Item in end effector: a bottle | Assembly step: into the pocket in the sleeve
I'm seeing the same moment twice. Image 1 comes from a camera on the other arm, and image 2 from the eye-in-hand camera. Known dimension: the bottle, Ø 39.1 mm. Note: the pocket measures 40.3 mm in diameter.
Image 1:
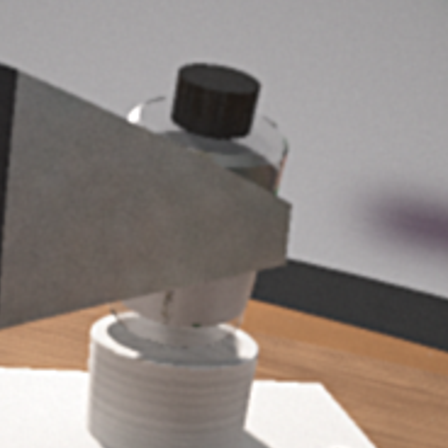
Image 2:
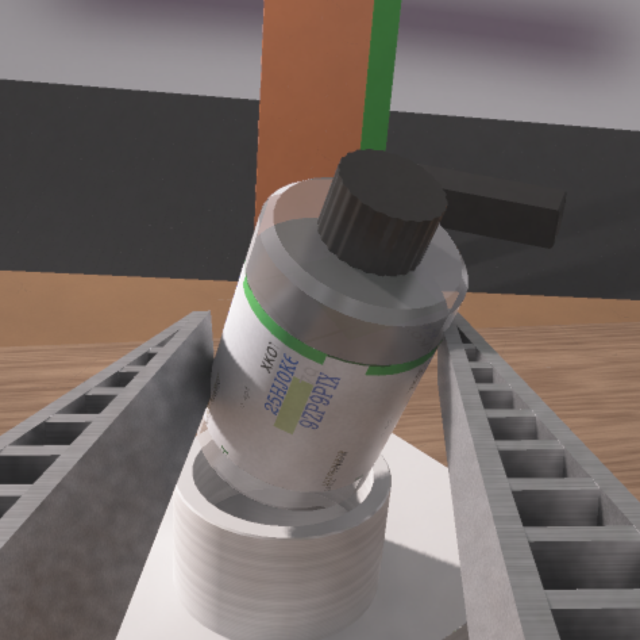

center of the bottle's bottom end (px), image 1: (174, 307)
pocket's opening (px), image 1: (175, 336)
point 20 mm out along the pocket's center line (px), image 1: (184, 269)
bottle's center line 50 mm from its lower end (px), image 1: (205, 148)
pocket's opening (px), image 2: (284, 469)
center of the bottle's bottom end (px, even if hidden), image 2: (284, 440)
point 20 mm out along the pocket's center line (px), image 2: (289, 391)
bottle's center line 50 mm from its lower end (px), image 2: (357, 268)
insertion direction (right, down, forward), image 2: [-0.11, 0.89, 0.45]
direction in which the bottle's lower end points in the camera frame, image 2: [-0.34, 0.68, 0.65]
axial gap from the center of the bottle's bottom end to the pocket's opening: 9 mm
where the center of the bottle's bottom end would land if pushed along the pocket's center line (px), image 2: (282, 475)
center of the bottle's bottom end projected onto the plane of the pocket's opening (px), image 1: (170, 337)
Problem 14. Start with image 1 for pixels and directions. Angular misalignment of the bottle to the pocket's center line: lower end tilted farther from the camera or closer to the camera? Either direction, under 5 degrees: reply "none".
farther
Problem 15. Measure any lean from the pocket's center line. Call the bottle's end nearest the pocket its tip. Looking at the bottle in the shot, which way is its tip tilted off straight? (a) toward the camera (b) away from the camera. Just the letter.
b
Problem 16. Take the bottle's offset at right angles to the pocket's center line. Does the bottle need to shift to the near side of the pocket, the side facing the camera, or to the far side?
far
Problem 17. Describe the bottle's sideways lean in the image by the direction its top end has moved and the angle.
Right, 3.2°
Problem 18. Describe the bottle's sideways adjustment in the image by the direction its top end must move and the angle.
Left, 3.2°
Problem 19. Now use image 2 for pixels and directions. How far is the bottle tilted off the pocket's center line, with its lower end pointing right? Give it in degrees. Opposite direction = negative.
-12.8
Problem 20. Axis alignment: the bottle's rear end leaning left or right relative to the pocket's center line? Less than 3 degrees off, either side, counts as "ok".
right
